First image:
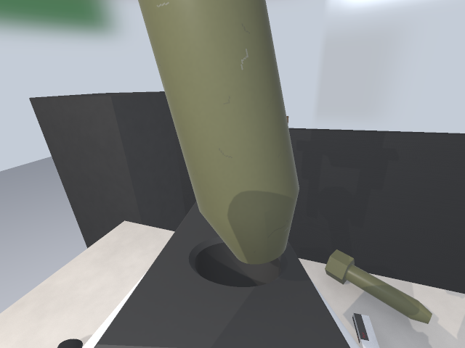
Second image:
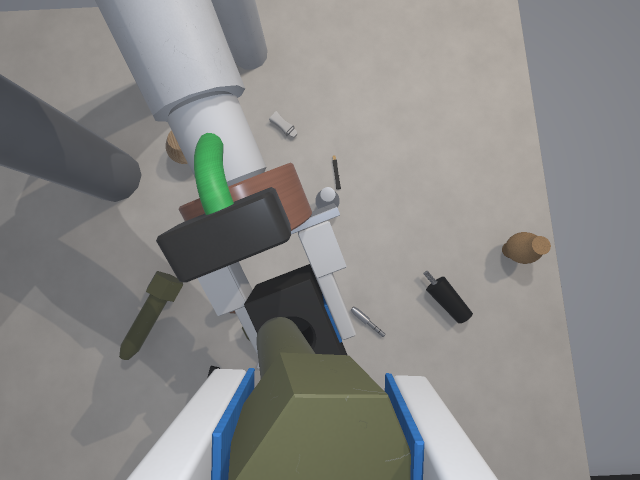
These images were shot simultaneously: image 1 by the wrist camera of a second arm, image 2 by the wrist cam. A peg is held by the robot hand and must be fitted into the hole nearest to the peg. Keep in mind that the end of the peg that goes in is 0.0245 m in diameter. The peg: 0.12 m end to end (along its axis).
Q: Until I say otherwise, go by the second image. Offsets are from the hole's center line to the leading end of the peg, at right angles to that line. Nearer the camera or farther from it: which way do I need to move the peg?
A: Farther from it.
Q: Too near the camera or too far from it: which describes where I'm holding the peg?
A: Too near the camera.
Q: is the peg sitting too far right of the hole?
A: no
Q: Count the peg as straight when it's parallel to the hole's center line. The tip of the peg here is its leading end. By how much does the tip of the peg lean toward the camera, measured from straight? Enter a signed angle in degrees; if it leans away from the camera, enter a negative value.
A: -13.1°
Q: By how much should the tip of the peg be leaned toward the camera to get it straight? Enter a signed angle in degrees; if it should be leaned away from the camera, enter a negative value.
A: 13.1°
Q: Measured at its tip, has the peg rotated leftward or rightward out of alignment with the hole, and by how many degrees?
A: Leftward, 10.4°
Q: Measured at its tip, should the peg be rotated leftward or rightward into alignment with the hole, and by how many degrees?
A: Rightward, 10.4°
